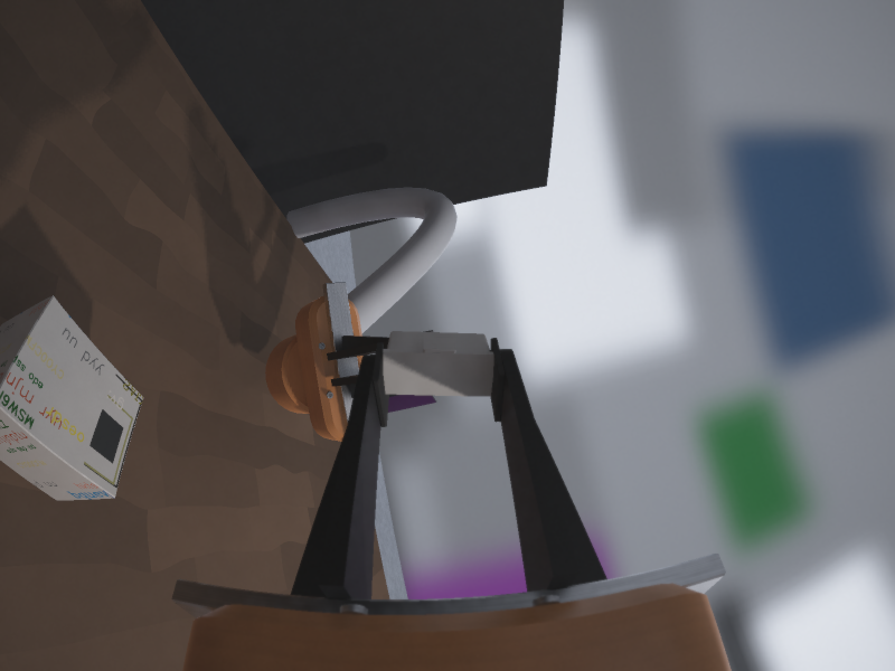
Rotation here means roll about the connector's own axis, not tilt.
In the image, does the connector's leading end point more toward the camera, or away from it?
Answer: away
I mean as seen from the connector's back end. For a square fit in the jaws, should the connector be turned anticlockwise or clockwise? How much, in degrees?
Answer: anticlockwise, 4.5°
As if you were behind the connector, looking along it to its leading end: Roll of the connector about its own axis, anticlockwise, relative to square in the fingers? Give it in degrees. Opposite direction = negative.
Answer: -4.5
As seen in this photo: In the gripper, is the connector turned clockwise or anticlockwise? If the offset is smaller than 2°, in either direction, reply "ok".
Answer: clockwise
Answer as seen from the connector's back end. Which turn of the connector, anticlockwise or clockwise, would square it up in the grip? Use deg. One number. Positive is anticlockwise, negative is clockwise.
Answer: +4.5
